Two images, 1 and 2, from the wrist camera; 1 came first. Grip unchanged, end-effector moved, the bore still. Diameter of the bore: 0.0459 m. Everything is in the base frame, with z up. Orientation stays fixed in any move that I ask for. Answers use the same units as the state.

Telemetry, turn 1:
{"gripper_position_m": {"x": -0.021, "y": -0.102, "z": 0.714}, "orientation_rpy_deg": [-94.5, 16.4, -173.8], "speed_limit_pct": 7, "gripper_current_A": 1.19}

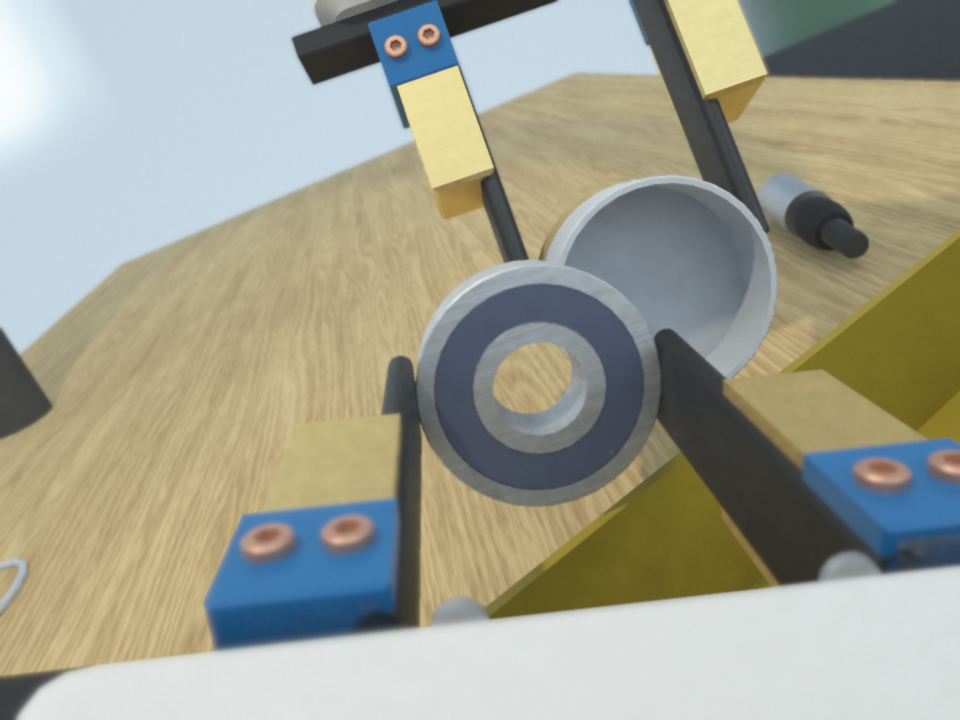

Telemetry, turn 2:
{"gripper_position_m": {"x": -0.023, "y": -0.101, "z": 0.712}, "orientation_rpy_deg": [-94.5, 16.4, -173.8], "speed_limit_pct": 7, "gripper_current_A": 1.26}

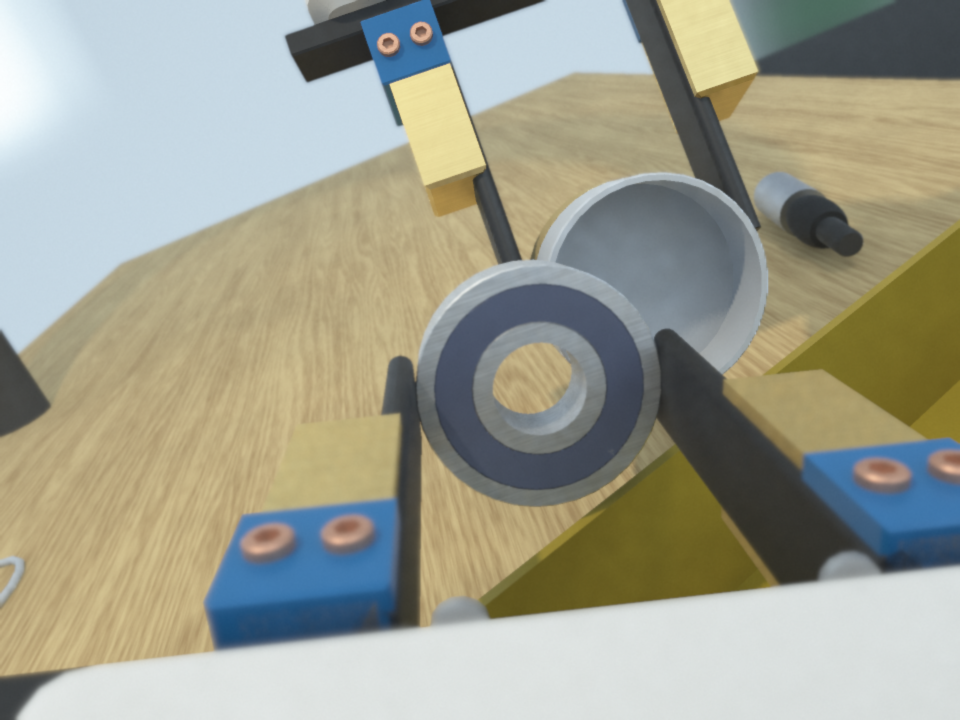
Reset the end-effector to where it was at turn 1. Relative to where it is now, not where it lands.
{"x": 0.002, "y": -0.001, "z": 0.002}
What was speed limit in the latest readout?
7%
